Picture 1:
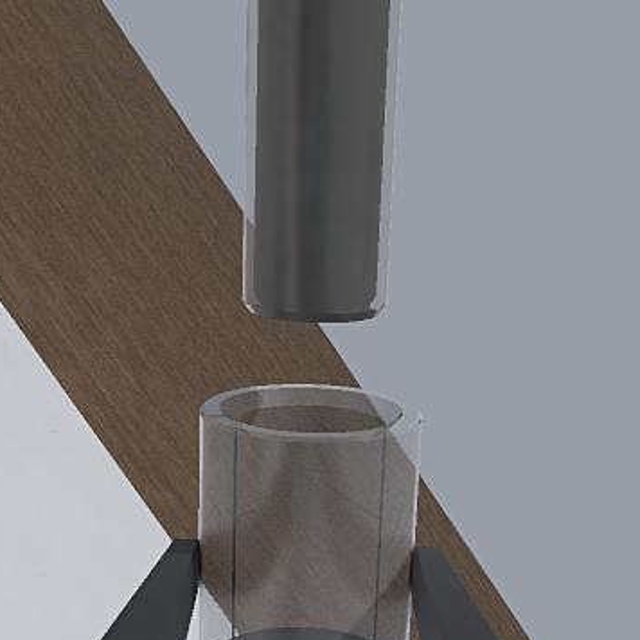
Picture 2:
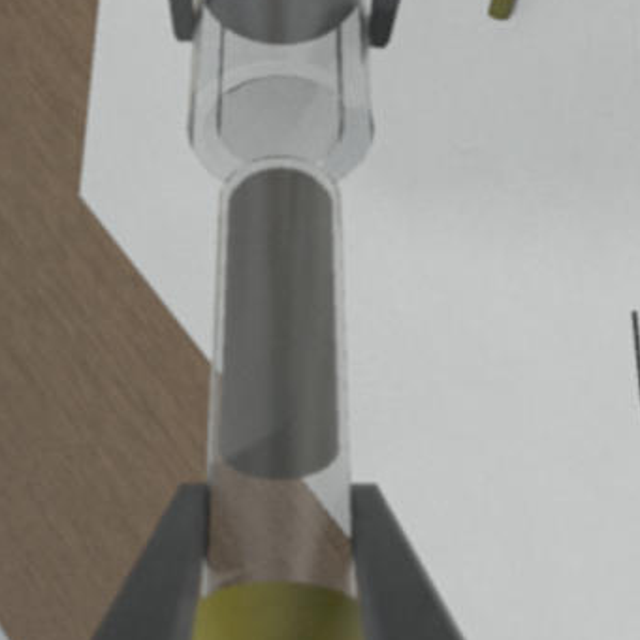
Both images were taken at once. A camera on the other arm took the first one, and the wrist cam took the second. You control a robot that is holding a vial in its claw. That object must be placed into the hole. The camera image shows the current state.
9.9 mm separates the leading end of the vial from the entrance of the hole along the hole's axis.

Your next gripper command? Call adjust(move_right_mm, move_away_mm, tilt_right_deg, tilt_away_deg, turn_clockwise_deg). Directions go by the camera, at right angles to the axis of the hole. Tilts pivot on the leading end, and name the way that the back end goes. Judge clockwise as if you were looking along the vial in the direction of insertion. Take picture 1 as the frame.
adjust(0.0, 0.0, 0, 0, 0)
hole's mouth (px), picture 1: [311, 408]
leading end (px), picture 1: [314, 311]
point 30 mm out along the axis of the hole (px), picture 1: [321, 97]
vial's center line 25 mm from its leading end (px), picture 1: [322, 42]
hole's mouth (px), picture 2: [280, 134]
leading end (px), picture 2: [280, 195]
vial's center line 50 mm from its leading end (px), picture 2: [278, 587]
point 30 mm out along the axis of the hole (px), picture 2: [279, 333]
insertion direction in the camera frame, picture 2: [0.00, -0.81, 0.58]
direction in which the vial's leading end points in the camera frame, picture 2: [0.00, -0.81, 0.58]
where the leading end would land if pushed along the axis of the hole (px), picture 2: [280, 134]
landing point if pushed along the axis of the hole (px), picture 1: [311, 408]
